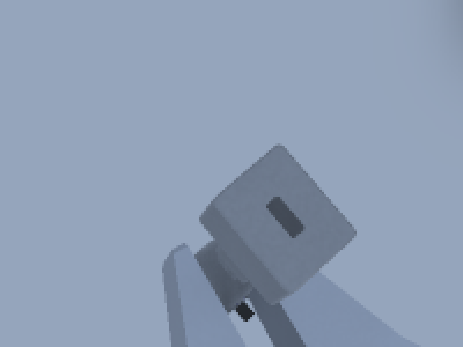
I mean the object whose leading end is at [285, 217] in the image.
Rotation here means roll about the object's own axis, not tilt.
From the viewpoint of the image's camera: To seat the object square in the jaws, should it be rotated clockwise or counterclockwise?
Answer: clockwise
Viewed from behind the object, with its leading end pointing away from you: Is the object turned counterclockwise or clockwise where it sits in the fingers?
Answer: clockwise
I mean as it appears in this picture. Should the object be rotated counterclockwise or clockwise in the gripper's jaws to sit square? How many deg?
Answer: clockwise, 11 degrees
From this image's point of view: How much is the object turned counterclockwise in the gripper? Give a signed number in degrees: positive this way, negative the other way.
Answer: 11
